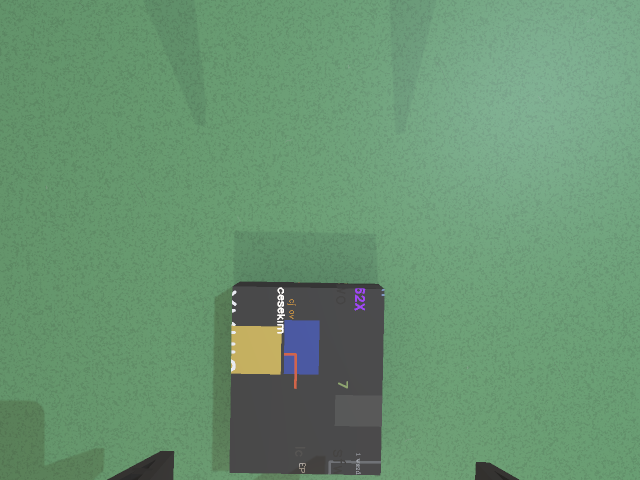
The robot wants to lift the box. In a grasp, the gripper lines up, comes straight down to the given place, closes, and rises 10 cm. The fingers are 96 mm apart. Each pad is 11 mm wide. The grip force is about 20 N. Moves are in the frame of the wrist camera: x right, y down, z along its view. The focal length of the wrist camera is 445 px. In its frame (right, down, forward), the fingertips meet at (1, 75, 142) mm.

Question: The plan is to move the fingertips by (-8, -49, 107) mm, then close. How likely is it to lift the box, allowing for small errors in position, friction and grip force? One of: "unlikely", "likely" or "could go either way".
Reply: likely

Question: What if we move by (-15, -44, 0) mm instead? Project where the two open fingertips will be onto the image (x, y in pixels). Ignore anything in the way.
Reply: (126, 330) and (427, 341)

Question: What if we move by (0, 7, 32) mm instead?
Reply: (200, 444) and (446, 453)

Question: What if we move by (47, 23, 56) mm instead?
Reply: (320, 456) and (536, 464)
